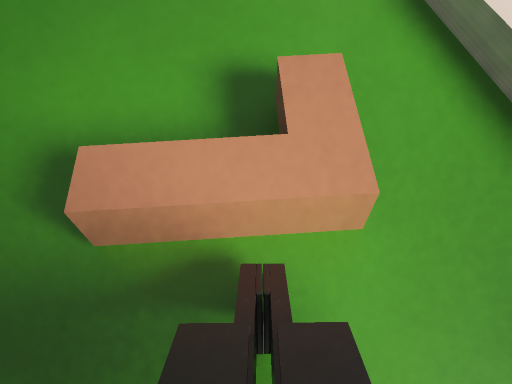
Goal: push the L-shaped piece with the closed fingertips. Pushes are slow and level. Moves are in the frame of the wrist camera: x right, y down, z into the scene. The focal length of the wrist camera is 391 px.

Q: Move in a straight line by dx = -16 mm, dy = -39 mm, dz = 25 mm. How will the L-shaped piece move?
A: It slides, and turns clockwise by about 20° (seen from above).
